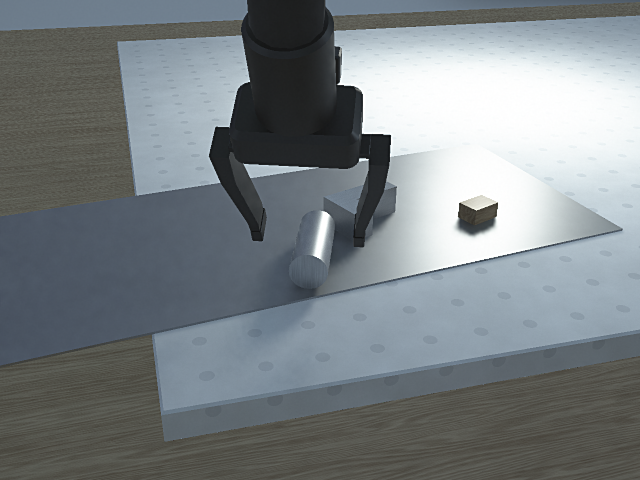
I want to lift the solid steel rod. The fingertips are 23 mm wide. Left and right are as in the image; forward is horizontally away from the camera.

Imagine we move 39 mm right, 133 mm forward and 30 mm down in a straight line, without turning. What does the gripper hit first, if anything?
The L-shaped solid steel piece
